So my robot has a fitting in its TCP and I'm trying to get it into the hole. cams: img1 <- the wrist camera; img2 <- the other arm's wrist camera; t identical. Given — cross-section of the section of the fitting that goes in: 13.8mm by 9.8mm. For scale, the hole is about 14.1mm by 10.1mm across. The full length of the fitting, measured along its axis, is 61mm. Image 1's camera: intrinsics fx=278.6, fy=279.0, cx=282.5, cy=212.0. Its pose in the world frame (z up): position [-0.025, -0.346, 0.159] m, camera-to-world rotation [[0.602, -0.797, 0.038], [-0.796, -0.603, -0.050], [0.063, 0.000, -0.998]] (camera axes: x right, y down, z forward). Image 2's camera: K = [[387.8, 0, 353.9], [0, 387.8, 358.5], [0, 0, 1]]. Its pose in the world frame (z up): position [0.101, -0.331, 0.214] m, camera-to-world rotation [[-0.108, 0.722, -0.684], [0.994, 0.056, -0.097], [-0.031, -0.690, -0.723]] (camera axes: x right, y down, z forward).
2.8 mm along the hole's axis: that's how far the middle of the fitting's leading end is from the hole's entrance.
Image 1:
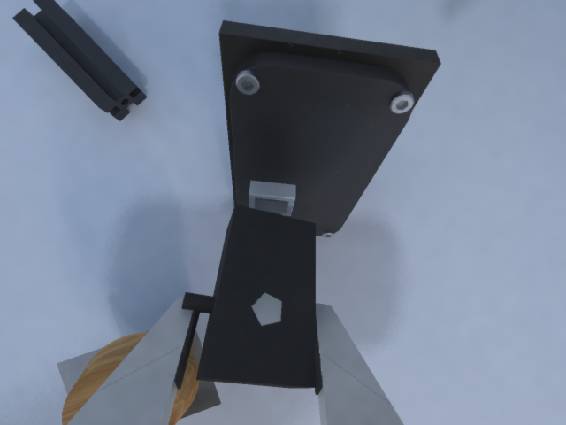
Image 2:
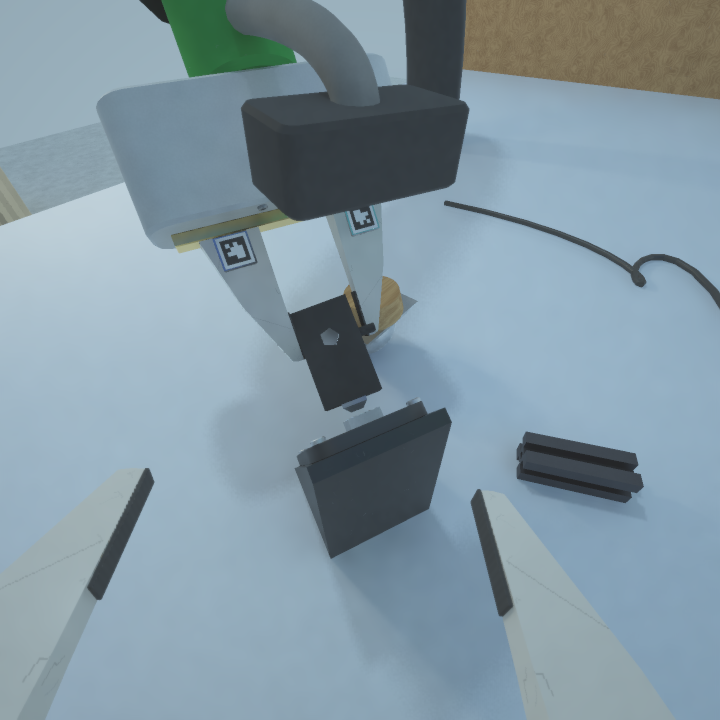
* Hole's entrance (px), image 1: (271, 206)
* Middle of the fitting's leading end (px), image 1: (270, 214)
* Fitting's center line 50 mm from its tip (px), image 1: (257, 343)
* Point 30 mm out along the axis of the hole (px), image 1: (264, 275)
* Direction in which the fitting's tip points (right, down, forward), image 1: [0.06, -0.83, 0.55]
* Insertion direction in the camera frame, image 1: [0.05, -0.86, 0.51]
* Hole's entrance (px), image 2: (360, 414)
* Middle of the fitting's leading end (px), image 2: (357, 410)
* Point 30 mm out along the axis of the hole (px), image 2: (339, 363)
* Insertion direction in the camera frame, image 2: [0.38, 0.91, -0.18]
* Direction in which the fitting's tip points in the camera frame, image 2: [0.36, 0.92, -0.14]
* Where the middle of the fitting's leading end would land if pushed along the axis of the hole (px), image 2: (359, 415)
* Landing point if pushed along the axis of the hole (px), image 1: (271, 209)
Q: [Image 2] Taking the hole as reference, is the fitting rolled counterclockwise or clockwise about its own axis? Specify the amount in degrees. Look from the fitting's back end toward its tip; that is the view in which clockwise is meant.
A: Clockwise, 13°
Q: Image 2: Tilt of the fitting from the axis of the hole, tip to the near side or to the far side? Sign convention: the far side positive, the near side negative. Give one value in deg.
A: 3
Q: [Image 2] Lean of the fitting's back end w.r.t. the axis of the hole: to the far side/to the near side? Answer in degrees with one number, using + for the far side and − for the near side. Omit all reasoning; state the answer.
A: -3
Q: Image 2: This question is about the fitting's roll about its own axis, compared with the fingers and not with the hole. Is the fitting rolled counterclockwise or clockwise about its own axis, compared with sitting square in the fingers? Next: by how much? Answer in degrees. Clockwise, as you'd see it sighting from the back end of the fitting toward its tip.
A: Clockwise, 13°
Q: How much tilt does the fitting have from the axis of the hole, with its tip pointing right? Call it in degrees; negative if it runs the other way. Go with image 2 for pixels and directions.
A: -2
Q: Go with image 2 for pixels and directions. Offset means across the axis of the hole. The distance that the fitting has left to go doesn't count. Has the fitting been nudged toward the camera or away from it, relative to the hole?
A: Away from it
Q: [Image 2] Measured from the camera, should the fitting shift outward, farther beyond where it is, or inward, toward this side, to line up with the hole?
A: Inward
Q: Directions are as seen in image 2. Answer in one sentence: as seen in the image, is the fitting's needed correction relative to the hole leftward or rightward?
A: Its needed correction is rightward.
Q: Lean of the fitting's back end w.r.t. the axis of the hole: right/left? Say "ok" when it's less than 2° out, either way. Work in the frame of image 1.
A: ok
